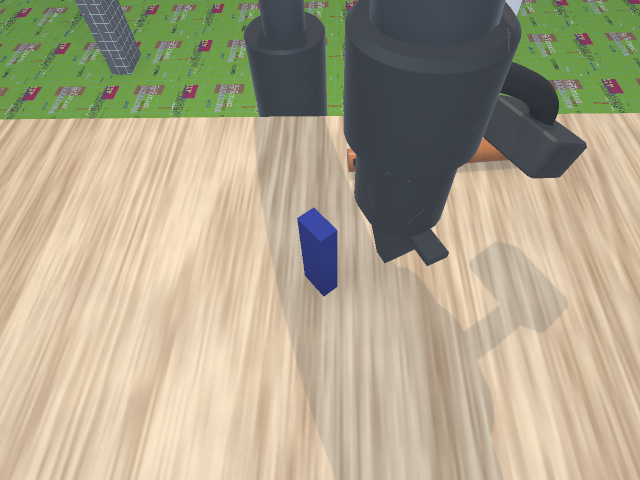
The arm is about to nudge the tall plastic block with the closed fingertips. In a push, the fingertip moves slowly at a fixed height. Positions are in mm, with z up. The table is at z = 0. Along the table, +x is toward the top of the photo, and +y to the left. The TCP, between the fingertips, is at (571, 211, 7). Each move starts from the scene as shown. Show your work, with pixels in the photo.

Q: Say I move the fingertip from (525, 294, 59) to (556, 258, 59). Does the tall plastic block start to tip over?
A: Center of mass: (319, 255)
Path: (255, 278) to (320, 231)
The push is 59 mm up, and the edge of the base is 6 mm past the center of mass.
Tipping takes table friction over about 0.1, and most tables have more.
Answer: Yes

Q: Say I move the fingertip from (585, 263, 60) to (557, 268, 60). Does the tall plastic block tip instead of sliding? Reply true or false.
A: Center of mass: (319, 255)
Path: (310, 194) to (301, 231)
The push is 60 mm up, and the edge of the base is 12 mm past the center of mass.
Tipping takes table friction over about 0.2, and most tables have more.
Answer: true

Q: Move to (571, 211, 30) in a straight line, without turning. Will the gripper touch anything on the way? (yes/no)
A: Path of the gripper's tip: (386, 255) to (390, 237)
Height above the table: 7 mm to 30 mm
Nothing is in the way.
Answer: no
